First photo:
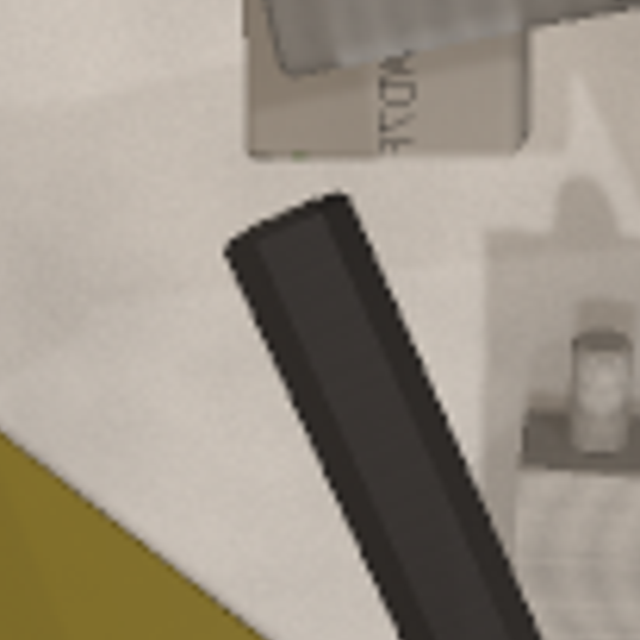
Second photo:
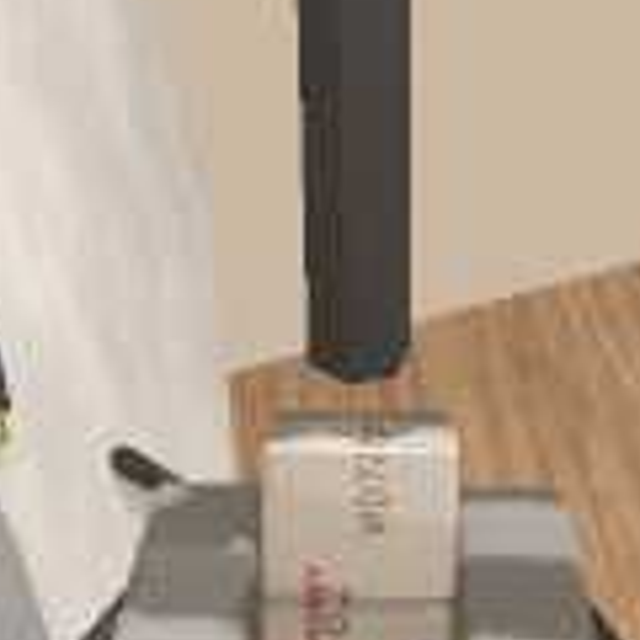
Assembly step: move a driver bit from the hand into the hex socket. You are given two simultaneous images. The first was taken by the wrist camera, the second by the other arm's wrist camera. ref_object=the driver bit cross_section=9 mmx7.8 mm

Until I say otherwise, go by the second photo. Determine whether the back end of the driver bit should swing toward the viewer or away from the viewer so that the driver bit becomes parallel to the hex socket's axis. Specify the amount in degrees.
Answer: Away, 23°
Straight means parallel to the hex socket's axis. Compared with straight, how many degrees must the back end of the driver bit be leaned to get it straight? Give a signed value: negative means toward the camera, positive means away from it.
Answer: +23°
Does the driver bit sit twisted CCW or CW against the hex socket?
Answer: It sits twisted 13° CW.
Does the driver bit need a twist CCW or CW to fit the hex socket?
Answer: It needs a 13° twist CCW.
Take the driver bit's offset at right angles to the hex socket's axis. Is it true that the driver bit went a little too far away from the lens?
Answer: Yes
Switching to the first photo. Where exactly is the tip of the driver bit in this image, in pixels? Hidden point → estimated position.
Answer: [282, 215]
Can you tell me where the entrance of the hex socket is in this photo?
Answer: [394, 147]
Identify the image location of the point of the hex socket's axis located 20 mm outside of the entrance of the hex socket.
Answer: [397, 449]
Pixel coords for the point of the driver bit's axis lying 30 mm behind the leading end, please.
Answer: [462, 619]
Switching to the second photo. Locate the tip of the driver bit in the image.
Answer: [359, 361]
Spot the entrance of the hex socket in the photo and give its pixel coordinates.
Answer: [361, 428]
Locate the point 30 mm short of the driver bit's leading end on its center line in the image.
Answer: [354, 28]
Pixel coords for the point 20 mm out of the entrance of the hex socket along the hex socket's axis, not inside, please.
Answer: [365, 182]
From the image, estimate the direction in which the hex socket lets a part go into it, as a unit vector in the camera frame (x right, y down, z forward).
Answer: [-0.01, 0.98, 0.19]
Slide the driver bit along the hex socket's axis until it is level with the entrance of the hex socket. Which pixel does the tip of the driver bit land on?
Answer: [358, 413]
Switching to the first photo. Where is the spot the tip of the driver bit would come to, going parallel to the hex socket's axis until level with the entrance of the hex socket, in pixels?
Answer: [281, 147]
